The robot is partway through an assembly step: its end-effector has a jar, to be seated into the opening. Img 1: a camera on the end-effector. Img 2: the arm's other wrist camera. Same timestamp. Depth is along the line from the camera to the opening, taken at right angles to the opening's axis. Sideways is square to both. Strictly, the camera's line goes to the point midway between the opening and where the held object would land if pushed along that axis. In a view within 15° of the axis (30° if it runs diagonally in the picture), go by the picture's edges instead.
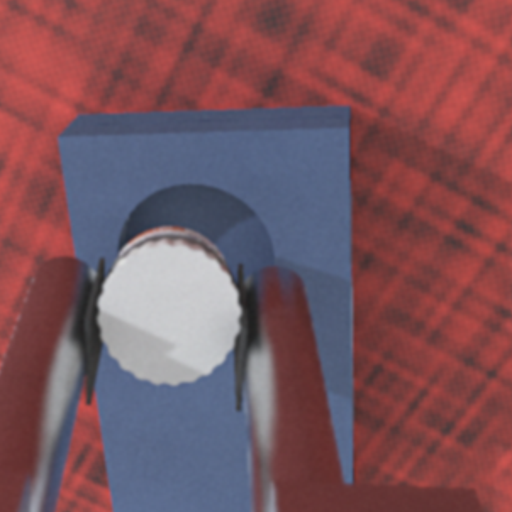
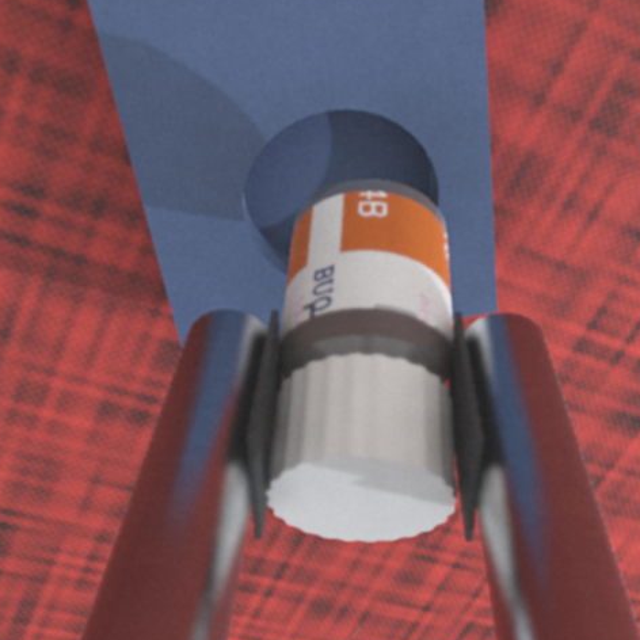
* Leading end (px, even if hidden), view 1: (171, 284)
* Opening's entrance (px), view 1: (195, 259)
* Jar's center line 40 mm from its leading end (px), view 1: (169, 314)
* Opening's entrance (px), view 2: (342, 203)
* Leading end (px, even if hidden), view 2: (370, 224)
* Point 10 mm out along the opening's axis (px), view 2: (349, 234)
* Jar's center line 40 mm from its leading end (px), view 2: (361, 493)
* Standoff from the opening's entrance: 9.6 mm
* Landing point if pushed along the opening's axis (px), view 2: (361, 195)
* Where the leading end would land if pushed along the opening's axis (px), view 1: (179, 263)

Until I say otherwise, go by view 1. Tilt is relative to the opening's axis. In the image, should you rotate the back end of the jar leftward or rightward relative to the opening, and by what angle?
Leftward, 2°

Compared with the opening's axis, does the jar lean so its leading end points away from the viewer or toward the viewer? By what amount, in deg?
Away, 21°

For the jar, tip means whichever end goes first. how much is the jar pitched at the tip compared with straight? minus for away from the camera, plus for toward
-21°

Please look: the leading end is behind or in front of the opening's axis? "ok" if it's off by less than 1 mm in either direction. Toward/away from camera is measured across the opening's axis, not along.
Behind

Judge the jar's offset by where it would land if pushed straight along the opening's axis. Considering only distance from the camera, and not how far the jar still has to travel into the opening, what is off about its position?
It is too far from the camera
